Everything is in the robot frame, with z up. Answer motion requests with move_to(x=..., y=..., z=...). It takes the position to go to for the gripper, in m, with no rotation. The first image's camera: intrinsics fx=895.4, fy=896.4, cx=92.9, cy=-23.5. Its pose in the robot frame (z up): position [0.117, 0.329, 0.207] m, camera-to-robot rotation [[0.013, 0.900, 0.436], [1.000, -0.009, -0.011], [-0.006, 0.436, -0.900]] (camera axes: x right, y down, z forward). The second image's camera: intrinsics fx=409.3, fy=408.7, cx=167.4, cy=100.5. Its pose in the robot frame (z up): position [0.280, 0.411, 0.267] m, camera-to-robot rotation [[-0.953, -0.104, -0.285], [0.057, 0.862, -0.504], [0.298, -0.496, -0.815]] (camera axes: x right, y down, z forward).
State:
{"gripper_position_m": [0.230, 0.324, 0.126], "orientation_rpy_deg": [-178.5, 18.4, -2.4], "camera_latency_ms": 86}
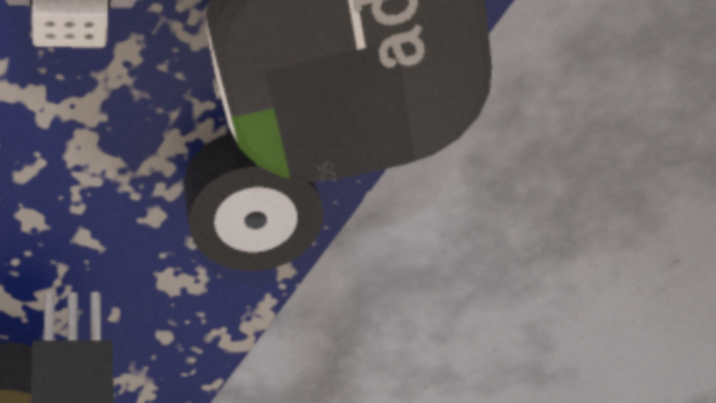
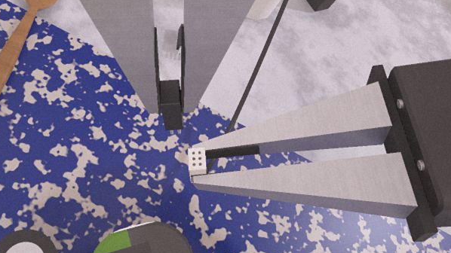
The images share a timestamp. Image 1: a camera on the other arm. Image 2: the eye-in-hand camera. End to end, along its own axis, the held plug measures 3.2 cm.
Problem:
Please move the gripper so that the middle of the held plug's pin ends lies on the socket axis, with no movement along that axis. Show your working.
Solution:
Now at [0.230, 0.324, 0.126]
Move by [-0.008, -0.001, 0.003]
x: 0.230 - 0.008 = 0.222
y: 0.324 - 0.001 = 0.323
z: 0.126 + 0.003 = 0.129
Answer: move_to(x=0.222, y=0.323, z=0.129)
